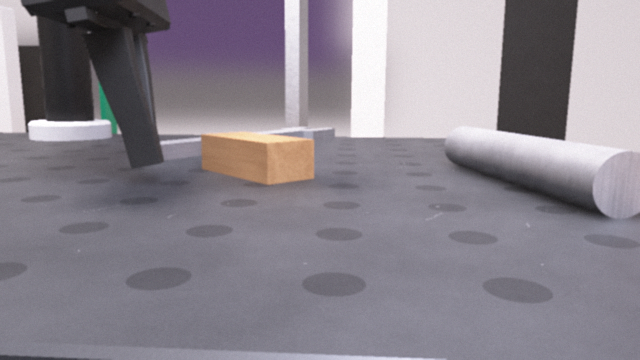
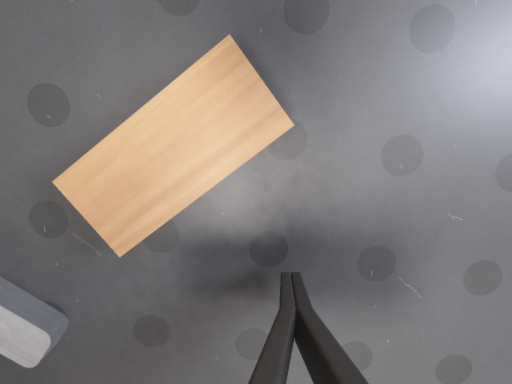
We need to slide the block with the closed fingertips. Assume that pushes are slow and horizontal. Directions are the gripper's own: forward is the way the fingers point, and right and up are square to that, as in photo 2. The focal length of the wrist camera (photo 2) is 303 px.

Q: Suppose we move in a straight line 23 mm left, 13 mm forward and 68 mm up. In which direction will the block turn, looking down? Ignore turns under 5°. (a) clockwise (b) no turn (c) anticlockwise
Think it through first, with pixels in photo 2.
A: The push goes from [289, 288] to [233, 125].
In photo 2, it goes mostly up.
The center of mass is at [179, 151].
The push's line passes right of the center of mass.
Pushing up, right of the center of mass, turns it counterclockwise.
Answer: c
